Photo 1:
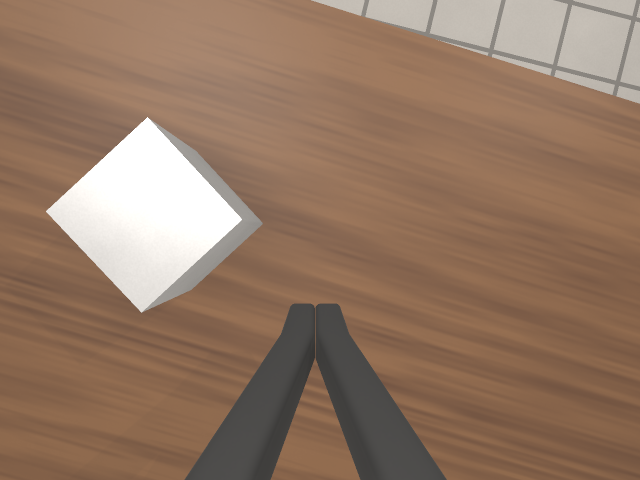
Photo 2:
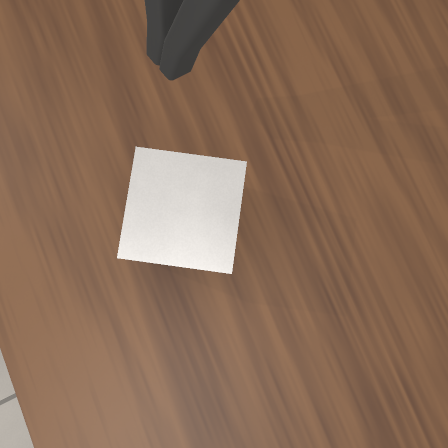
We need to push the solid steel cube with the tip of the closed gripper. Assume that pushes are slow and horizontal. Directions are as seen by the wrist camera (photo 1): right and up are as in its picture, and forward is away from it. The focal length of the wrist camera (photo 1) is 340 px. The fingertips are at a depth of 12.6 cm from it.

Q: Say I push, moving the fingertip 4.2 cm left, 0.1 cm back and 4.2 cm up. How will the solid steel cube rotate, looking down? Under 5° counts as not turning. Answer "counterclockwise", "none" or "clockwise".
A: counterclockwise

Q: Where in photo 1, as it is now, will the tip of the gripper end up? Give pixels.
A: (201, 205)

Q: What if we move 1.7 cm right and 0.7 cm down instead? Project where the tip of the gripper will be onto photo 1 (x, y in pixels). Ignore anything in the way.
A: (361, 338)

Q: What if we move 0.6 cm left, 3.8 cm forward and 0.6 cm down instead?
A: (303, 313)

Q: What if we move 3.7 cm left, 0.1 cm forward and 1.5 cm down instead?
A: (216, 359)

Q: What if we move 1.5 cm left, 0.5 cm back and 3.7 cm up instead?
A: (273, 218)
